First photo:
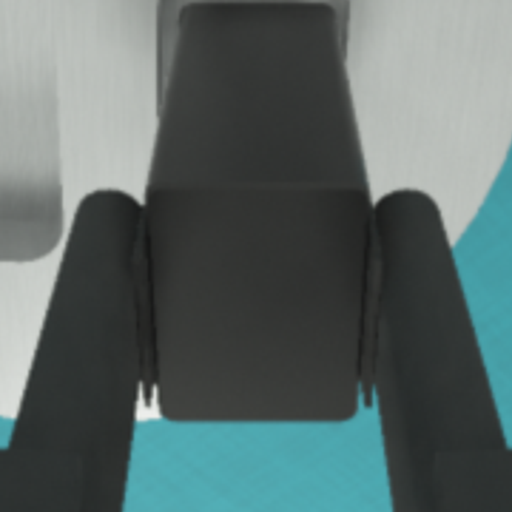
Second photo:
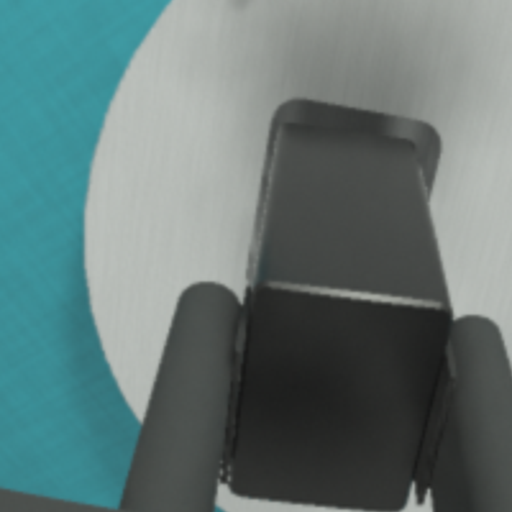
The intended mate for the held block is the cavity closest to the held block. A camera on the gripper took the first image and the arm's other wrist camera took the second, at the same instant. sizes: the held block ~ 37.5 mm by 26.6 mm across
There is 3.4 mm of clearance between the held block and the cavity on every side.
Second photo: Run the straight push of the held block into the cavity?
No. Turn the held block 2 degrees clockwise, as seen from its rear end. Then push it straight in.
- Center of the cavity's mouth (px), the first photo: (250, 94)
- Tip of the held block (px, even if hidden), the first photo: (257, 102)
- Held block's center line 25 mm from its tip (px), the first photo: (257, 170)
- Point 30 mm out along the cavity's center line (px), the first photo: (255, 176)
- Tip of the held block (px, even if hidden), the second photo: (334, 219)
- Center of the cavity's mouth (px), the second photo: (340, 213)
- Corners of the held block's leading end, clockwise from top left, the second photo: (281, 123), (414, 141), (383, 306), (259, 290)
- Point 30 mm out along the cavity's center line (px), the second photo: (336, 286)
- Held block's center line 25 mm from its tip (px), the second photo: (334, 280)
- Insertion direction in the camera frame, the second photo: [0.03, -0.35, 0.94]
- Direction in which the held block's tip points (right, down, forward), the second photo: [0.00, -0.35, 0.94]
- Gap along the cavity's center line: 3.1 mm
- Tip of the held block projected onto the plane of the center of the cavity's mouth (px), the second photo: (334, 212)
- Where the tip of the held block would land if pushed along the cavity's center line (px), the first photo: (257, 94)
